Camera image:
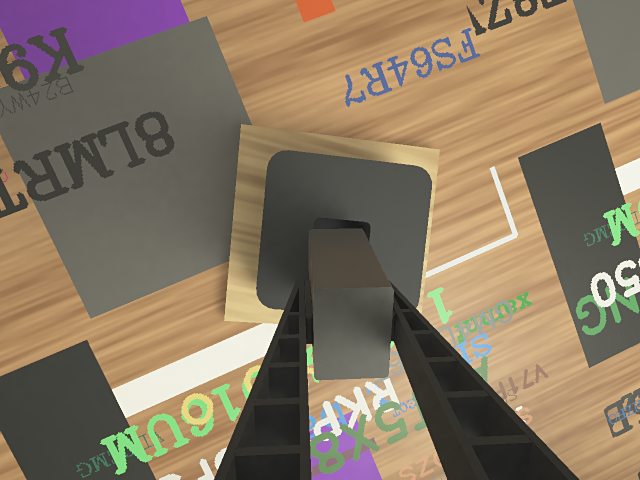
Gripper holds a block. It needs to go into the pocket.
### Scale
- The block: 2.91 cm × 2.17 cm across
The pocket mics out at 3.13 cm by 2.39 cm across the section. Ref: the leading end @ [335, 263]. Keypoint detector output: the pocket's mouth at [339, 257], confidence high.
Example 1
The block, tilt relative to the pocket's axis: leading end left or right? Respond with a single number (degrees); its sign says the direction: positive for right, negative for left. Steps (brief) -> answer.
Leading end at [335, 263]
50 mm back along its center line: [351, 329]
If it were straight, that would be at [367, 285]
The difference has a component of 14.0 px left
At about 3.47 px/mm, that's 14.0 / 3.47 = 4.0 mm
Its back end leans asin(4.0 / 50) = 5° that way, so its leading end points right
Answer: 5

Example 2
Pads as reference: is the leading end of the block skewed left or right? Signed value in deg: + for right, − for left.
0

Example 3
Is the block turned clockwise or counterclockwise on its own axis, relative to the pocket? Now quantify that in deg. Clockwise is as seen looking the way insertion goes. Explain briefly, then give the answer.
Across its leading end, its midline runs from [308, 263] to [362, 262]
Matched to the pocket, that would run from [308, 260] to [362, 265]
So it's rolled about 7° counterclockwise
Answer: 7° counterclockwise

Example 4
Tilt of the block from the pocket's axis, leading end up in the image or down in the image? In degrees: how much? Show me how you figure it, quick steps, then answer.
Leading end at [335, 263]
50 mm back along its center line: [351, 329]
If it were straight, that would be at [367, 285]
The difference has a component of 45.4 px down in the image
At about 3.5 px/mm, that's 45.4 / 3.5 = 13.0 mm
Its back end leans asin(13.0 / 50) = 15° that way, so its leading end points up in the image
Answer: 15° up

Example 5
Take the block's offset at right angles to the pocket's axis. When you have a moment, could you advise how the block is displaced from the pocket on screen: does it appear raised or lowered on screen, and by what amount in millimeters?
Lowered, 1.9 mm

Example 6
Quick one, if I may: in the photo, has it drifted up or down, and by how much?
Down, 1.9 mm
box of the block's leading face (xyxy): [308, 228, 363, 296]
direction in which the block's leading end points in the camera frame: [-0.05, -0.32, 0.94]
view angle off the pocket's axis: 12°
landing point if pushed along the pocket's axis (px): [333, 261]
